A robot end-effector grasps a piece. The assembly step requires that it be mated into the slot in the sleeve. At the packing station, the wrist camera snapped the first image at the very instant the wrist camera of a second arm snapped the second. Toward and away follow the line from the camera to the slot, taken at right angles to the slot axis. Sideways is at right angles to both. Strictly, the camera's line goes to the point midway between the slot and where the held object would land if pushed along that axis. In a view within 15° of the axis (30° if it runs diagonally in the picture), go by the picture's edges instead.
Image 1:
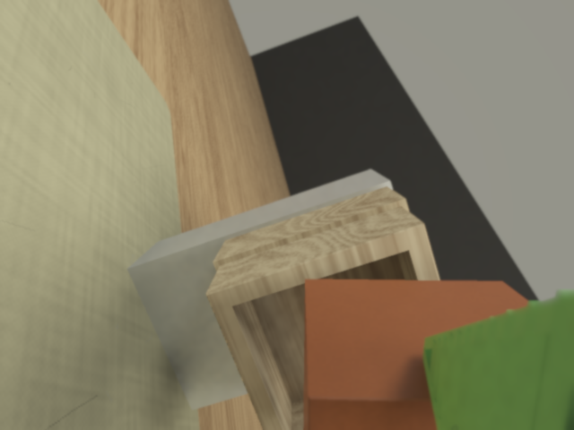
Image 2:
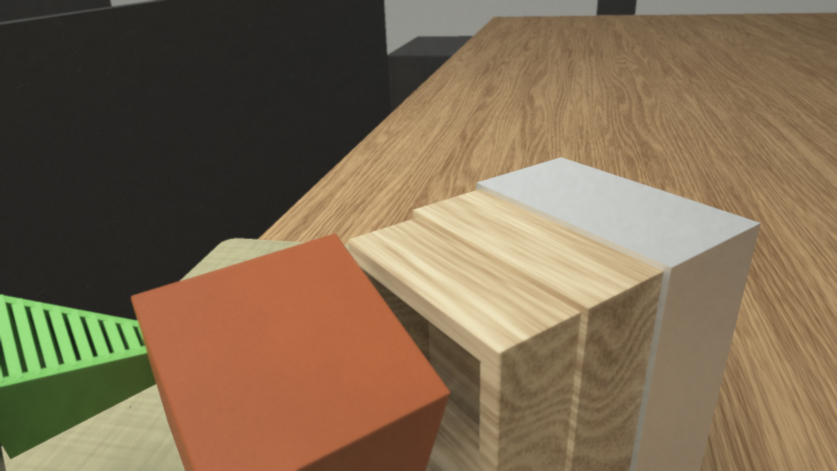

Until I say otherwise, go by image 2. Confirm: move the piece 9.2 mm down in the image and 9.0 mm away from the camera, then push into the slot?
No. Twist the piece 19° counterclockwise, as seen from its tail end. Then make that move, and push it straight in.
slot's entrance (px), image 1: x=346, y=357
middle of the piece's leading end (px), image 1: x=396, y=367
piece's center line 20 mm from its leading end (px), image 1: x=417, y=418
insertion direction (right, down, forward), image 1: [0.01, -0.22, 0.97]
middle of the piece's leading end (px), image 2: x=377, y=368
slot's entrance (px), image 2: x=415, y=390
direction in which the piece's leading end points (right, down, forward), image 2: [0.84, -0.28, 0.47]
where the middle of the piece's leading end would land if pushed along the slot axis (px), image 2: x=413, y=352
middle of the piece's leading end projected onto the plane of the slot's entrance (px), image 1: x=387, y=345
